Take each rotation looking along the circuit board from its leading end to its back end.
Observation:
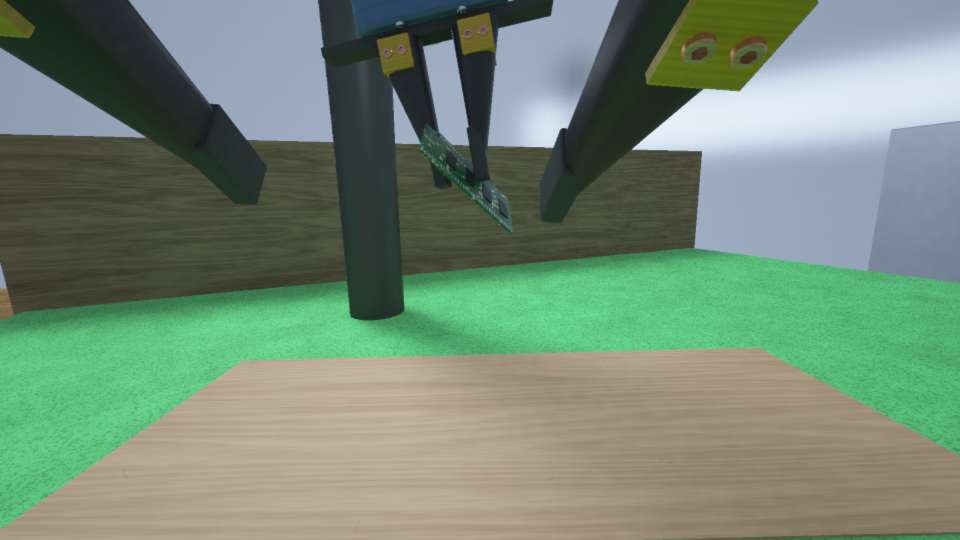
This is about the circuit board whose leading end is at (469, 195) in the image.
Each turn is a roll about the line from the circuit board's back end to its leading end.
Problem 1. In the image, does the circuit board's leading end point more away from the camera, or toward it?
Toward
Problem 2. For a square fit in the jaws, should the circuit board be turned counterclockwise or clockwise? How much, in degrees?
Clockwise, 32°
